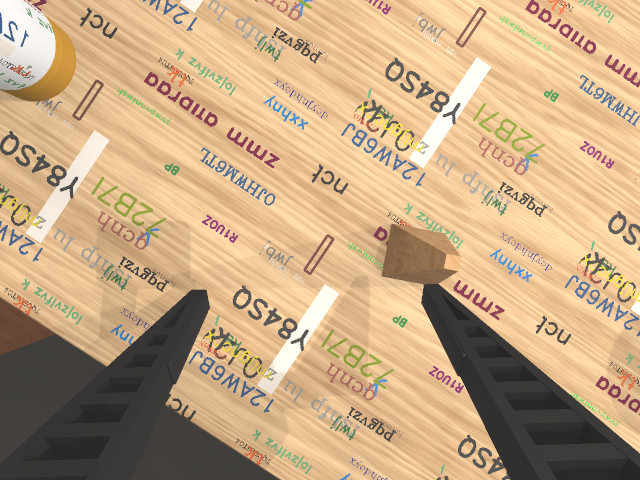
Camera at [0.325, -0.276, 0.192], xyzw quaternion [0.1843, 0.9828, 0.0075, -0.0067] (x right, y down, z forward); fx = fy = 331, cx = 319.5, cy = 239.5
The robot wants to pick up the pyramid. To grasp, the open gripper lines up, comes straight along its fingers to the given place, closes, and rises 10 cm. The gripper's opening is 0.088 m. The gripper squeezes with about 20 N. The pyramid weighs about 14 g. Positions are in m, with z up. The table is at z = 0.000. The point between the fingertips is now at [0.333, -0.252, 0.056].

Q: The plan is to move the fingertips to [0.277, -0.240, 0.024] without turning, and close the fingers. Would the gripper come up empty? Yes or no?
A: No
